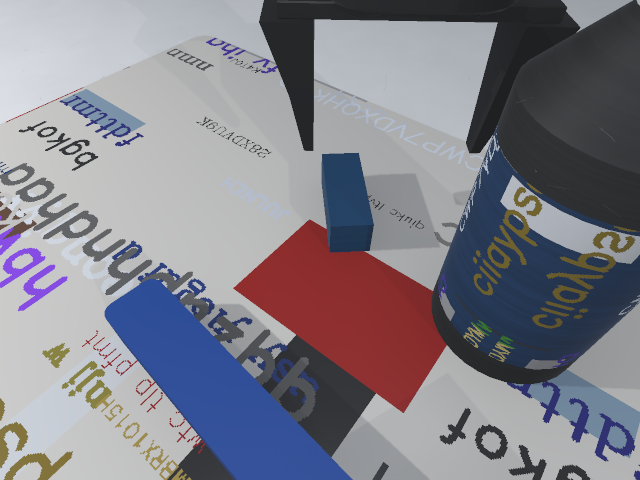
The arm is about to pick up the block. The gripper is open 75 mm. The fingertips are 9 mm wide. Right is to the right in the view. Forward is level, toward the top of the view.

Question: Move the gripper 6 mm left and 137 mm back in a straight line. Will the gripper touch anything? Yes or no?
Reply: Yes
